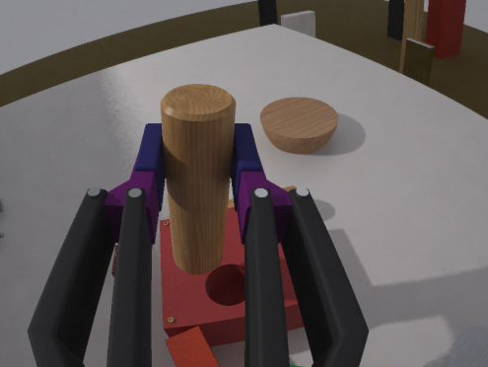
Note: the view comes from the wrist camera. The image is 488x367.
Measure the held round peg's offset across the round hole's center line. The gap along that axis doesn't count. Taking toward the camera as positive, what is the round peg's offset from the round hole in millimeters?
-11.7 mm

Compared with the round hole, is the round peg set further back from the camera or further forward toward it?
Further back

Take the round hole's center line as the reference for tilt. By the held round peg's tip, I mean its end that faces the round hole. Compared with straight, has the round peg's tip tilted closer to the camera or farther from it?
Farther from the camera.

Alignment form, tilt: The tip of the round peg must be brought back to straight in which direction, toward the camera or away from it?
The tip must be brought back 2° toward the camera.

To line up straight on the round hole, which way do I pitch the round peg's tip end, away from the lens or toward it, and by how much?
Toward the lens, 2°

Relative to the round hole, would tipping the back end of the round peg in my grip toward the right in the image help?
No

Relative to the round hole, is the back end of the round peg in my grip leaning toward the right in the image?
Yes

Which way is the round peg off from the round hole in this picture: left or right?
left
